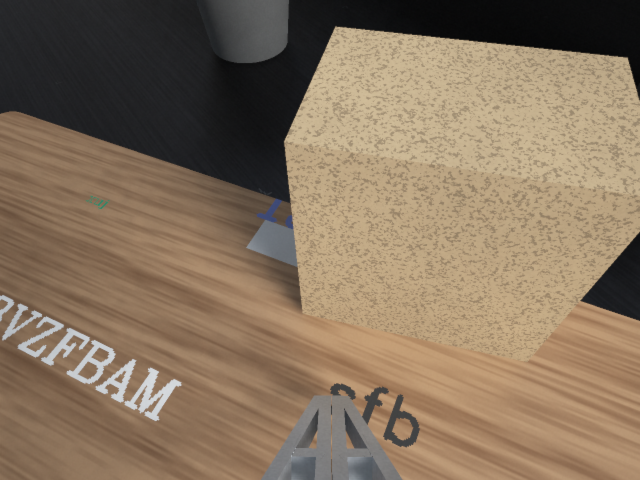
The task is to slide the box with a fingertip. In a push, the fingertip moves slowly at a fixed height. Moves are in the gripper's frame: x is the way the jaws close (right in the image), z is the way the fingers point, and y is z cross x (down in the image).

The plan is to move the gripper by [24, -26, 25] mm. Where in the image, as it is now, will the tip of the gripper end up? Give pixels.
[402, 295]

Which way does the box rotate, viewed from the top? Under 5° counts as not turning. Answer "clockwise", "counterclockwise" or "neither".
neither
